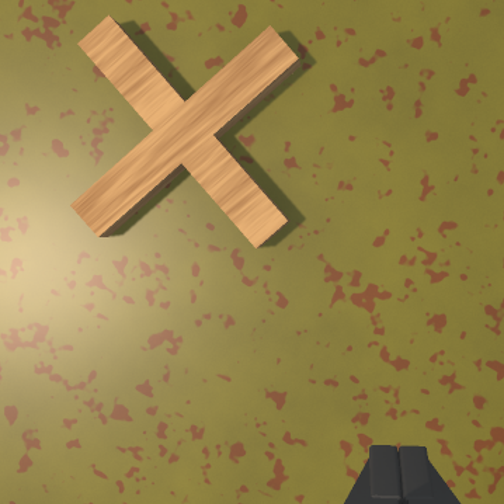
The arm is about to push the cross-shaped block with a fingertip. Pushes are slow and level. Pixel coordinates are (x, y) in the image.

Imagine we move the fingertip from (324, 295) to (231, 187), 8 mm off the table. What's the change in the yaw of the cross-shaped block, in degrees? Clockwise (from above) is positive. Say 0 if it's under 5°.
0
